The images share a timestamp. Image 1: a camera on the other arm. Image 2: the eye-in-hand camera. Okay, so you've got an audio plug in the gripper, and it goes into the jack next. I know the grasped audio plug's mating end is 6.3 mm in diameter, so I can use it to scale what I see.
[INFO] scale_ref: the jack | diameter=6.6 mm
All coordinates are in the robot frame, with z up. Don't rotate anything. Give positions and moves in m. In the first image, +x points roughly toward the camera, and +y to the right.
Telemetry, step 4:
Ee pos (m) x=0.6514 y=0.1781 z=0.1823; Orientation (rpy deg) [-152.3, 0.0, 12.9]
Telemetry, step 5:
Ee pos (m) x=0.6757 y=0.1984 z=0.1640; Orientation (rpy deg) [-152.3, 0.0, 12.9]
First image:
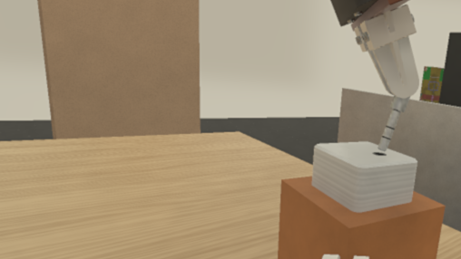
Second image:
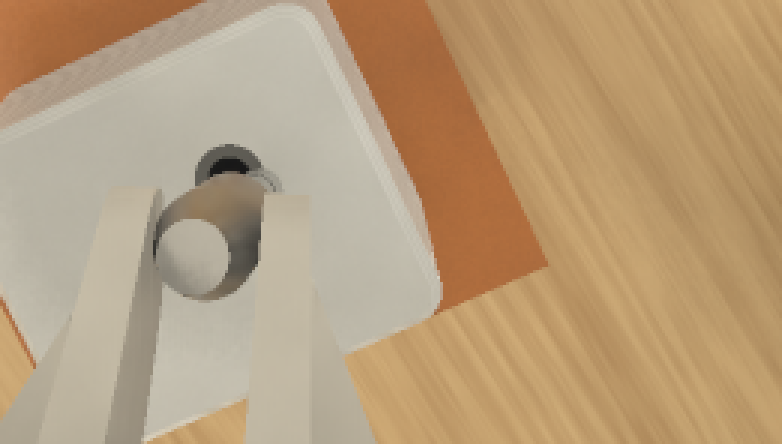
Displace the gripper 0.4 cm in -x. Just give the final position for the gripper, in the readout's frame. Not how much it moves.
x=0.6717 y=0.1984 z=0.1640
